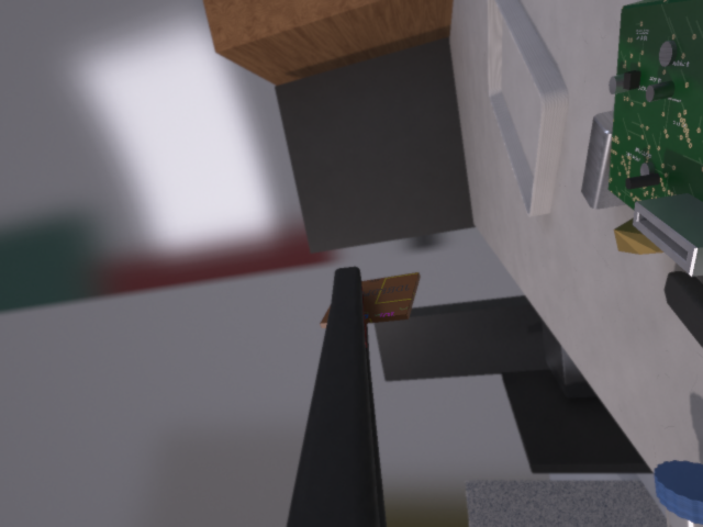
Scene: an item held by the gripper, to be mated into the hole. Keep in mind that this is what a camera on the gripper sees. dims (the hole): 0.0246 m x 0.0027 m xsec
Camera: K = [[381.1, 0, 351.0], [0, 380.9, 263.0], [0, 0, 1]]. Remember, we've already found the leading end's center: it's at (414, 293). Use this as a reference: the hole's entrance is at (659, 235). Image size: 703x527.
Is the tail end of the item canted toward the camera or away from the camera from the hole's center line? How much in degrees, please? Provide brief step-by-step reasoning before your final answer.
If it were straight, the item would be seen about 96° from end-on
It's seen about 107° from end-on
Its tail end leans 107 - 96 = 11° away from the camera, so its leading end points toward the camera
So: Away, 11 deg

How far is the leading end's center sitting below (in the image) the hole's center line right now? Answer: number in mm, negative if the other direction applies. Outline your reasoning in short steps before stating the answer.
Leading end at (414, 293), hole at (659, 235)
Gap along the axis ≈ 69.6 mm
Pushed straight in, it lands at (654, 264)
Its miss has a component of 28.6 px down in the image
Scale that way ≈ 3.54 px/mm
Offset = 28.6 / 3.54 = 8.1 mm
So: 8.1

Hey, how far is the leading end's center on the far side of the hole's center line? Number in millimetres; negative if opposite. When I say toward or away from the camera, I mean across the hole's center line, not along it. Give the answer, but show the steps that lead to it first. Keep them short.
Leading end at (414, 293), hole at (659, 235)
Gap along the axis ≈ 69.6 mm
Pushed straight in, it lands at (654, 264)
Its miss has a component of 9.9 px away from the camera
Scale that way ≈ 1.85 px/mm
Offset = 9.9 / 1.85 = 5.4 mm
So: 5.4

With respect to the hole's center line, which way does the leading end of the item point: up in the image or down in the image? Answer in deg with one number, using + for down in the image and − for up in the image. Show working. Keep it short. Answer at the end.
Leading end at (414, 293)
10 mm back along its center line: (386, 297)
If it were straight, that would be at (385, 297)
The difference has a component of 0.5 px down in the image
At about 2.92 px/mm, that's 0.5 / 2.92 = 0.2 mm
Its tail end leans asin(0.2 / 10) = 1° that way, so its leading end points up in the image
So: -1

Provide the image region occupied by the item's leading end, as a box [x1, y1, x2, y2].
[407, 271, 420, 319]

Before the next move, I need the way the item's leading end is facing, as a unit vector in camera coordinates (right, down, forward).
[0.88, -0.16, -0.44]

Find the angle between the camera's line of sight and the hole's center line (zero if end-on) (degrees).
65 deg

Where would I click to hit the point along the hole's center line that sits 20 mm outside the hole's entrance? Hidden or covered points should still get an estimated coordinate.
(579, 246)

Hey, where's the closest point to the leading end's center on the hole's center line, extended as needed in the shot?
(409, 269)

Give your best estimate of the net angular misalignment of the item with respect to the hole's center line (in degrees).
12 deg
